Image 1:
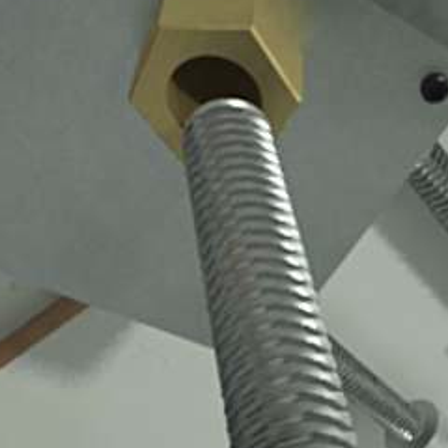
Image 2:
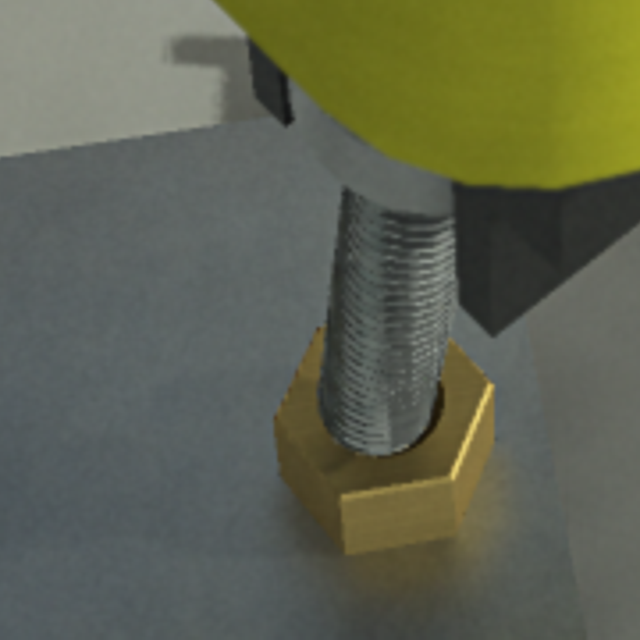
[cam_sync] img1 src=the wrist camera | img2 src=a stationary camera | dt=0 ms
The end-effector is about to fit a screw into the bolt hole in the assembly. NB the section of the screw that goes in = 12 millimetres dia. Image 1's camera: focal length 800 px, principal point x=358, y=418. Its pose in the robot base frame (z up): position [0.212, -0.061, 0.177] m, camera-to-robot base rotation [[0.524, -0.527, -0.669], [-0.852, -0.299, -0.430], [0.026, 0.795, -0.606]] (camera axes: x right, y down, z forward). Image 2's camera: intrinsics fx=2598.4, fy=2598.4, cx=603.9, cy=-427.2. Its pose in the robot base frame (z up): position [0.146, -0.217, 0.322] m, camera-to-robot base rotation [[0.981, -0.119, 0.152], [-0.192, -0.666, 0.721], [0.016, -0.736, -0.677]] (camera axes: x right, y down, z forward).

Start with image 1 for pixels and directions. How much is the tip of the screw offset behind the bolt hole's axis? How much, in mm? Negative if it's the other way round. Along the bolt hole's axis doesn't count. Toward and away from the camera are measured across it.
1.7
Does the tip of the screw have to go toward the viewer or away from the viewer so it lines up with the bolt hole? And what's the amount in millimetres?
1.7 mm toward
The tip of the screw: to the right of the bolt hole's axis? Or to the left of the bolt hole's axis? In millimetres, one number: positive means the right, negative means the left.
2.2
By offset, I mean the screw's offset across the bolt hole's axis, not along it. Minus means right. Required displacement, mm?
2.2 mm
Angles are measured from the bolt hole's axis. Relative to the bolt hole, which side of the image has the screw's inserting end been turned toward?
Left
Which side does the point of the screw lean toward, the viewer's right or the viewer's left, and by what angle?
The viewer's left, 11°
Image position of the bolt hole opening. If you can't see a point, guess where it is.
x=214, y=101
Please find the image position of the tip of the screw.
x=227, y=138
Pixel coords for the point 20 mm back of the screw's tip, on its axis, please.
x=249, y=240
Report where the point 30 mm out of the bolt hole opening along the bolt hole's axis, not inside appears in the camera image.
x=191, y=256
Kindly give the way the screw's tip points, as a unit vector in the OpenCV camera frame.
[-0.22, -0.79, 0.58]
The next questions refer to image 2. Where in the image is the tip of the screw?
x=375, y=400
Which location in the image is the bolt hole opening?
x=383, y=400
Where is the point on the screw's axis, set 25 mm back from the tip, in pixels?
x=393, y=299
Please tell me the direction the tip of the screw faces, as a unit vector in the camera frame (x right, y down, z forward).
[-0.13, 0.62, 0.78]
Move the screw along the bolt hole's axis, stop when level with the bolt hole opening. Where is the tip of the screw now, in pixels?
x=377, y=425
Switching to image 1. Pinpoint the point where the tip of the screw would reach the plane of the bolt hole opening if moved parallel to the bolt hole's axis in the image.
x=230, y=116
